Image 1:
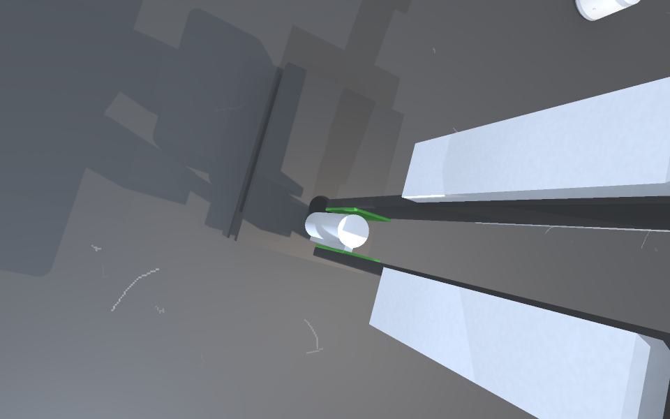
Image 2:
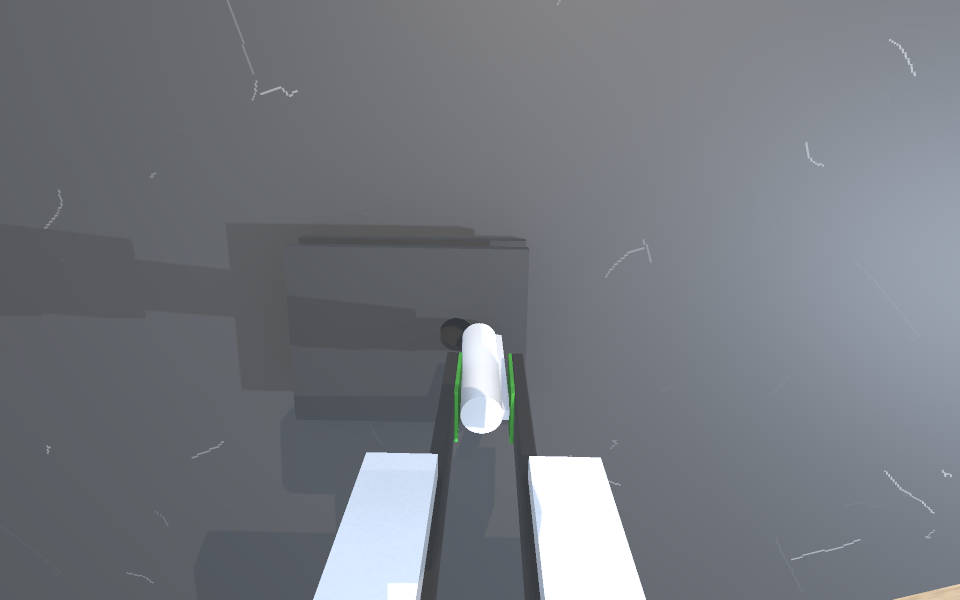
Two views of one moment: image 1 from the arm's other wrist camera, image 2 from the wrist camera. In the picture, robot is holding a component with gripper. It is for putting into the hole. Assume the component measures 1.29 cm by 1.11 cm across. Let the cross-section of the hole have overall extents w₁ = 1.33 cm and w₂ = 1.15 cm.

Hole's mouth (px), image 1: (321, 208)
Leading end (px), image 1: (317, 224)
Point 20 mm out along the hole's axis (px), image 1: (340, 208)
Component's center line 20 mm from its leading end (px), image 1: (330, 227)
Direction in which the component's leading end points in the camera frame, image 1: [-0.30, -0.01, 0.95]
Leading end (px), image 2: (479, 338)
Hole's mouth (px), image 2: (456, 334)
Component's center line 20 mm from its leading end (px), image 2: (480, 367)
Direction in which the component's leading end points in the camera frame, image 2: [-0.02, -0.37, 0.93]
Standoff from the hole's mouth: 2.2 mm
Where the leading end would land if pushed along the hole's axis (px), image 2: (479, 336)
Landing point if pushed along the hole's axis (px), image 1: (315, 224)

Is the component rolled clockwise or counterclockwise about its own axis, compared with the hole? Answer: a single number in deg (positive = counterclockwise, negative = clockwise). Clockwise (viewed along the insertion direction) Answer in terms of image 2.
0

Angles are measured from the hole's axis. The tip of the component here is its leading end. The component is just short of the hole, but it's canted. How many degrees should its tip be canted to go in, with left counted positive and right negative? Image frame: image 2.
-3°

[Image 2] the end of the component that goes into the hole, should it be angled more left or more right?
right

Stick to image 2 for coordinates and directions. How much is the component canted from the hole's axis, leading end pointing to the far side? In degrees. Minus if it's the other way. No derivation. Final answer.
-6

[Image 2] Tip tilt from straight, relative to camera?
6° toward the camera.

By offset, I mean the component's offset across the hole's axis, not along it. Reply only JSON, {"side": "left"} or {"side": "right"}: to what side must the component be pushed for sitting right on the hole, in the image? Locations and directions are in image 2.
{"side": "left"}

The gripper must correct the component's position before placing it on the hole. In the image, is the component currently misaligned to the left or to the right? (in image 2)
To the right
